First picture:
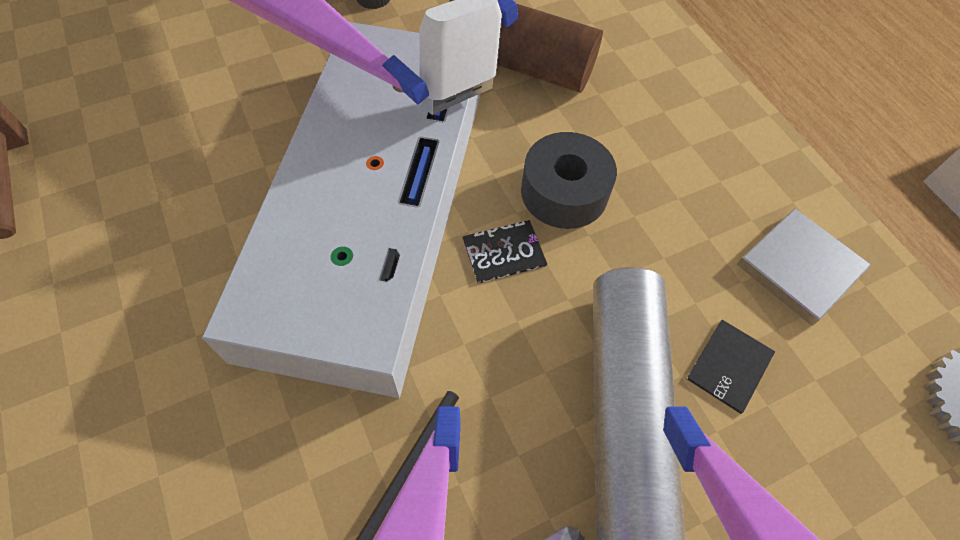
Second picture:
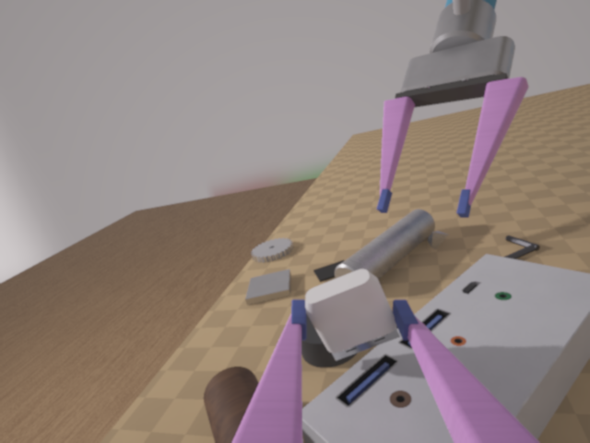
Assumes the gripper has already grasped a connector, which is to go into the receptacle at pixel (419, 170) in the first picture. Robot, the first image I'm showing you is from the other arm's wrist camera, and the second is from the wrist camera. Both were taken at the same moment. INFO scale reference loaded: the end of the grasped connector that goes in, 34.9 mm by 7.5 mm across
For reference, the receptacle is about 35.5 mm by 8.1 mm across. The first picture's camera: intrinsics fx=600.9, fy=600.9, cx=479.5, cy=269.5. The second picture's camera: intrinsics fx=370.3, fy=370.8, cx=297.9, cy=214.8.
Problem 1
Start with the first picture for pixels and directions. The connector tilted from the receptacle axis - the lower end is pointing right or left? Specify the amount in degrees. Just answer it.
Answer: left, 3.6°

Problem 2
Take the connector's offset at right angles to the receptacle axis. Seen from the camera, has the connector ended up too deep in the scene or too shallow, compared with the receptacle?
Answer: Too deep

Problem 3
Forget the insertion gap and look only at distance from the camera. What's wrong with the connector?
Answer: Too far from the camera.

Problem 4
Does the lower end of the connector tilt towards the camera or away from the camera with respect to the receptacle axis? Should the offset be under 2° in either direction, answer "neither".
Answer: towards

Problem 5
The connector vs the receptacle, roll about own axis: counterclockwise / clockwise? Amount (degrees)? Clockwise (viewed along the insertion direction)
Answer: clockwise, 37.3°

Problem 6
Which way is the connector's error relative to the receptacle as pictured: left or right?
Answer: Right
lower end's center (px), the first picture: [457, 97]
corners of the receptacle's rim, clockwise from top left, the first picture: [420, 137], [438, 140], [418, 206], [399, 202]
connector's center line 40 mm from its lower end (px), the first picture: [462, 7]
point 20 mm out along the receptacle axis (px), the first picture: [416, 139]
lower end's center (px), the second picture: [366, 343]
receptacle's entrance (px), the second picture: [425, 327]
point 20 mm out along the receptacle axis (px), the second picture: [420, 296]
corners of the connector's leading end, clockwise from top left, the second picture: [333, 349], [396, 326], [400, 337], [335, 361]
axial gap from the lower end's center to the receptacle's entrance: 9 mm
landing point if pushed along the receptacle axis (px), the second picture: [369, 358]
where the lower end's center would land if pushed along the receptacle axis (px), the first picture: [458, 112]

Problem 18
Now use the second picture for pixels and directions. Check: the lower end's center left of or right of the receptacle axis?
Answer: left
